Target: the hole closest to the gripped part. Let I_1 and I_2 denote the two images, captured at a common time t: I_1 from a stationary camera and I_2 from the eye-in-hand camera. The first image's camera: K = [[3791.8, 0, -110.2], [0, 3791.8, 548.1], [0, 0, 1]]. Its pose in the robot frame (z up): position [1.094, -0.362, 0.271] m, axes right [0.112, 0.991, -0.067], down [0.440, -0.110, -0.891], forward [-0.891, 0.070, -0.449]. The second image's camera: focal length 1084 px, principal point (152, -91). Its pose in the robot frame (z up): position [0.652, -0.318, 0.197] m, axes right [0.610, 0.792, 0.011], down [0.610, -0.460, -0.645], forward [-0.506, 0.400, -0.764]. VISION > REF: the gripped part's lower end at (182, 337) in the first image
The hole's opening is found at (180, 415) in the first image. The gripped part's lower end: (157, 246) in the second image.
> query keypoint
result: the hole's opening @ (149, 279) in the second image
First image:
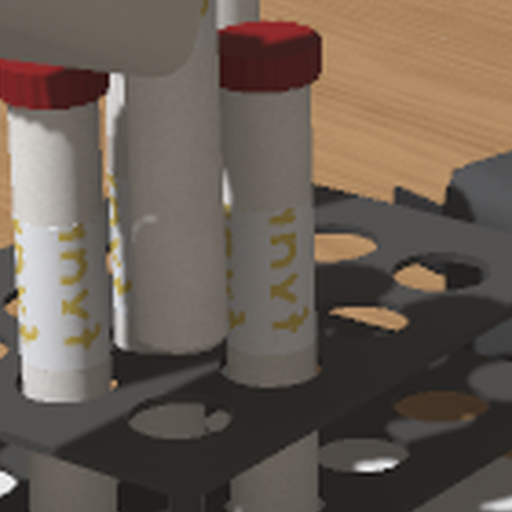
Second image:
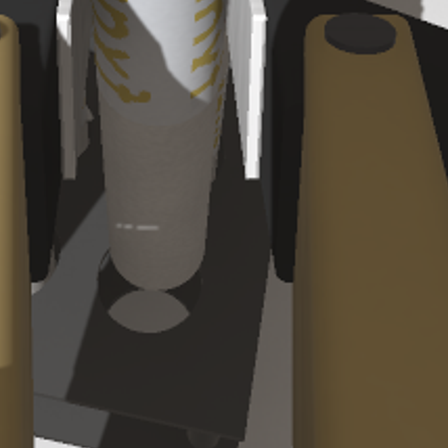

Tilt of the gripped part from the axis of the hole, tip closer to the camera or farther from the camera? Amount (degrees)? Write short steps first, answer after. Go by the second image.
Tip at (157, 246)
50 mm back along its center line: (158, 44)
If it were straight, that would be at (164, 46)
The difference has a component of 2.4 px farther from the camera
At about 8.26 px/mm, that's 2.4 / 8.26 = 0.3 mm
Its rear end leans asin(0.3 / 50) = 0° that way
Answer: 0 deg

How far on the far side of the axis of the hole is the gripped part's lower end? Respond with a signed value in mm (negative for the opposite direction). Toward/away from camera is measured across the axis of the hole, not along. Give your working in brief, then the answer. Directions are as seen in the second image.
The second image: tip at (157, 246), hole at (149, 279)
The first image: tip at (182, 337), hole at (180, 415)
Let g be the gap along the axis, d the offset away from the second image's camera, and s the offset to the right in the second image
s ≈ 1.0 mm
In the second image it looks 4.3 mm out along the axis: 0.36 g + 0.93 d - 0.01 s = 4.3
In the first image it looks 11.1 mm out along the axis: 0.91 g + 0.37 d - 0.21 s = 11.1
Solving: g = 12.5 mm, d = -0.2 mm
Answer: -0.2
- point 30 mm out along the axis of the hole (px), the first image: (173, 221)
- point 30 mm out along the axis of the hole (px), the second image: (151, 187)
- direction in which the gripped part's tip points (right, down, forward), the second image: [0.00, 0.65, 0.76]
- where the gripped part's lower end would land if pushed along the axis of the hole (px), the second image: (156, 281)
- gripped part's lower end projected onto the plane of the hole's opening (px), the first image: (185, 417)
